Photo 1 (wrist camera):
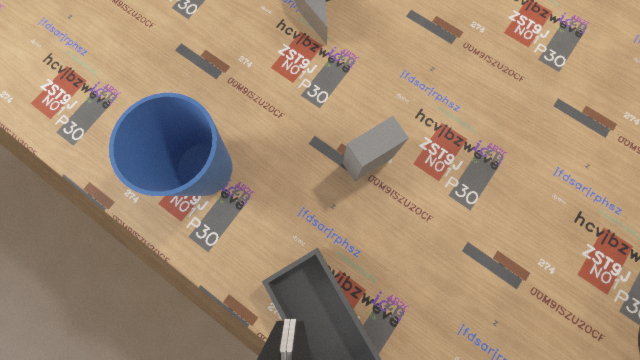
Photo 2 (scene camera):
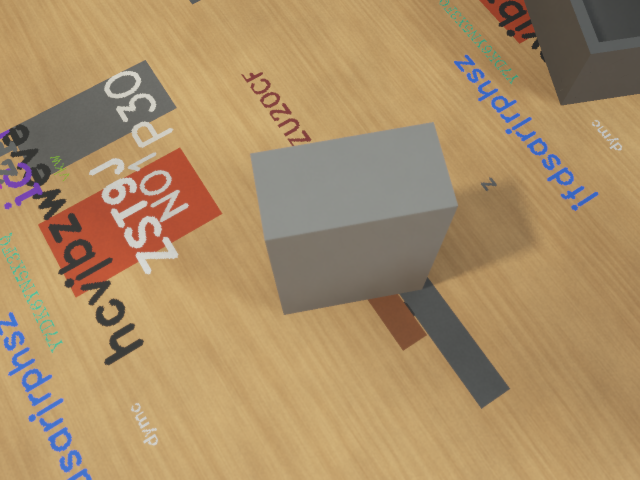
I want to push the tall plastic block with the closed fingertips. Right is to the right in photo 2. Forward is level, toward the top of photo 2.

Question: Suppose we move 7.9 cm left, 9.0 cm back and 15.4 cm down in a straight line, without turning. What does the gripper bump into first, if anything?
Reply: The tall plastic block
